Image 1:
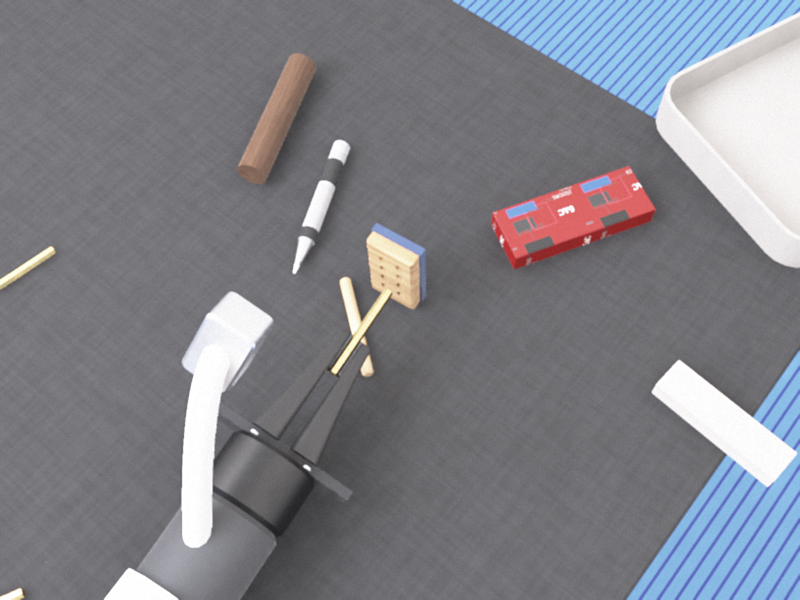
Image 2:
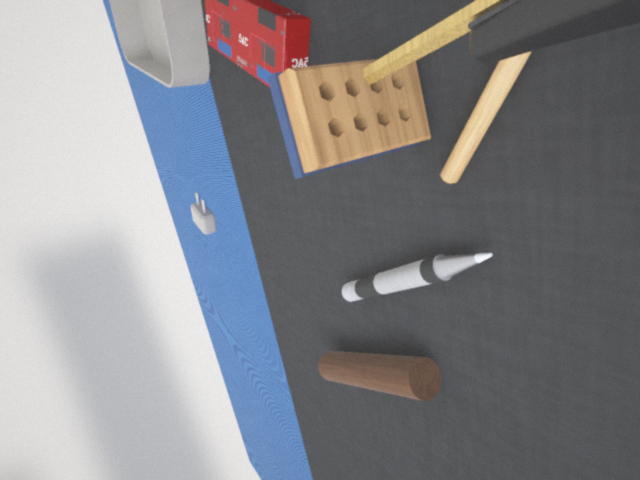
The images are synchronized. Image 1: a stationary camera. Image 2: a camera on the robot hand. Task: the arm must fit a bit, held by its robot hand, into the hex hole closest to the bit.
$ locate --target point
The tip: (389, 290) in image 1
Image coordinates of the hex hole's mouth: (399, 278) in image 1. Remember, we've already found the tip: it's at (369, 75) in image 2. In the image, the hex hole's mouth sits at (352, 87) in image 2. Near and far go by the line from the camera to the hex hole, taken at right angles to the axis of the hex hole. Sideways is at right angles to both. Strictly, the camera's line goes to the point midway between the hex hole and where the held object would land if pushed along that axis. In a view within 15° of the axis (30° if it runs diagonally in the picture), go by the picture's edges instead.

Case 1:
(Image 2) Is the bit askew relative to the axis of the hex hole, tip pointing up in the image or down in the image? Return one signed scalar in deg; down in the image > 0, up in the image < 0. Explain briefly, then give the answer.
Tip at (369, 75)
30 mm back along its center line: (450, 29)
If it were straight, that would be at (448, 32)
The difference has a component of 1.7 px up in the image
At about 4.42 px/mm, that's 1.7 / 4.42 = 0.4 mm
Its rear end leans asin(0.4 / 30) = 1° that way, so its tip points down in the image
Final answer: 1
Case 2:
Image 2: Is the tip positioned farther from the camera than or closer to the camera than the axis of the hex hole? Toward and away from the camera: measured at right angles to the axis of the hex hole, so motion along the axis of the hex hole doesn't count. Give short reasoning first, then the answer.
Image 2: tip at (369, 75), hex hole at (352, 87)
Image 1: tip at (389, 290), hex hole at (399, 278)
Let g be the gap along the axis, d the offset away from image 2's camera, and s the offset downward in image 2
s ≈ -0.8 mm
In image 2 it looks 6.0 mm out along the axis: 0.66 g + 0.75 d = 6.0
In image 1 it looks 10.1 mm out along the axis: 0.92 g + 0.33 d + 0.21 s = 10.1
Solving: g = 12.1 mm, d = -2.7 mm
Final answer: Closer
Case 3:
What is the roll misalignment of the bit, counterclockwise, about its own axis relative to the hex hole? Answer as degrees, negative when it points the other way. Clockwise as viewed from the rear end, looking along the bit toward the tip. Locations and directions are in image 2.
-18
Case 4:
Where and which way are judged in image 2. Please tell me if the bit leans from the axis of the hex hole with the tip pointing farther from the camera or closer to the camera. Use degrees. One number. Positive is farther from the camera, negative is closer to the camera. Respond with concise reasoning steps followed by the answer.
Tip at (369, 75)
30 mm back along its center line: (450, 29)
If it were straight, that would be at (448, 32)
The difference has a component of 2.3 px farther from the camera
At about 2.68 px/mm, that's 2.3 / 2.68 = 0.9 mm
Its rear end leans asin(0.9 / 30) = 2° that way, so its tip points closer to the camera
Final answer: -2
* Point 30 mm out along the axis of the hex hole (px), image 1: (372, 315)
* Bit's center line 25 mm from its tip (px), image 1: (366, 323)
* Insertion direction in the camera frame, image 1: [0.54, -0.75, 0.38]
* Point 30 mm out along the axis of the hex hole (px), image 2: (418, 52)
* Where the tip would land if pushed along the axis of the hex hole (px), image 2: (346, 88)
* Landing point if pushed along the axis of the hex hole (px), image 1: (399, 275)
